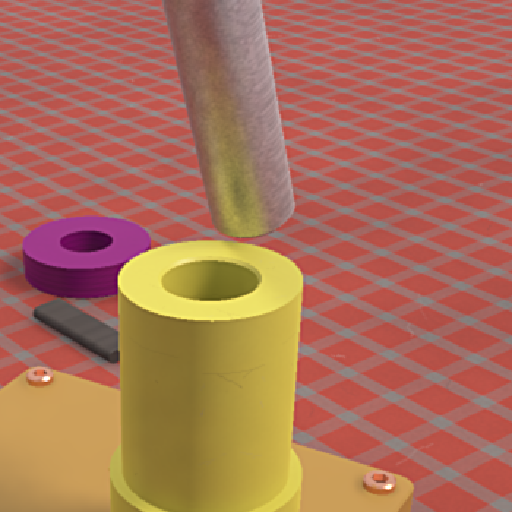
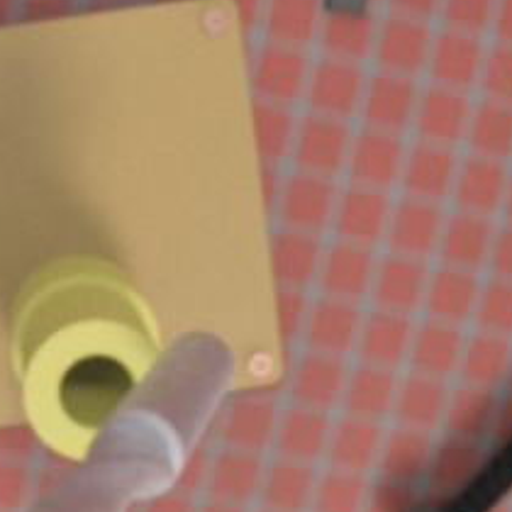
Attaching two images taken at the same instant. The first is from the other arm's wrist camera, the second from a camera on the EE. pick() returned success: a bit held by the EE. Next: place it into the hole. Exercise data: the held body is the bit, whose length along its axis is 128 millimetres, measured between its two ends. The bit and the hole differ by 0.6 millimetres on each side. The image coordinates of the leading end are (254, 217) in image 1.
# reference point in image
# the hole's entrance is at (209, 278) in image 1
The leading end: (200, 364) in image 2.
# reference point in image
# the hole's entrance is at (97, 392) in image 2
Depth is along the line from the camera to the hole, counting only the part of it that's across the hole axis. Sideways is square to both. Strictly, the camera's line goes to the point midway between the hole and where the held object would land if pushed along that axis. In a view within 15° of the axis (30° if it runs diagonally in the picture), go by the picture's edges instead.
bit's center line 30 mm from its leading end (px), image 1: (219, 41)
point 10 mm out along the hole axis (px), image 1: (211, 212)
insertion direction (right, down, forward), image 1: [0.06, 0.84, 0.55]
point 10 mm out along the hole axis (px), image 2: (101, 408)
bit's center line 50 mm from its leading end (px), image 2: (145, 442)
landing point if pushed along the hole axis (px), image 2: (198, 361)
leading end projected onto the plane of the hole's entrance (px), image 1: (253, 228)

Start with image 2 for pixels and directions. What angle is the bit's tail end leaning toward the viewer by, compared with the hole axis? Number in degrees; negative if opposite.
8.5

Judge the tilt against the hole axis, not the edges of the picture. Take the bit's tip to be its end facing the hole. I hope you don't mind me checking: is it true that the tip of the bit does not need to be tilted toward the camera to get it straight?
No

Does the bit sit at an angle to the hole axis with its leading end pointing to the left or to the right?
right
